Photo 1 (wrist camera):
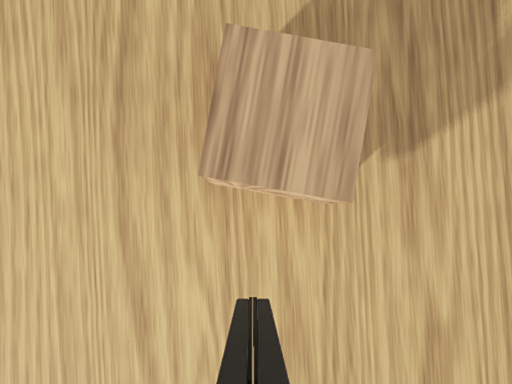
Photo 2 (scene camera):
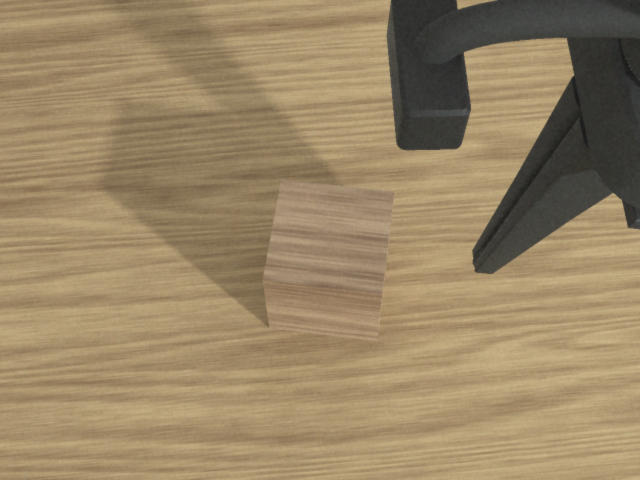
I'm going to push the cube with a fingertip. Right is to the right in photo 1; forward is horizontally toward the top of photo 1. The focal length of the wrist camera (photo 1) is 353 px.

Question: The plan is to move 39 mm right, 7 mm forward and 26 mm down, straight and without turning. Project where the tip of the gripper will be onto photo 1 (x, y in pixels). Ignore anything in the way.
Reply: (337, 274)

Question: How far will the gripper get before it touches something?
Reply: All the way
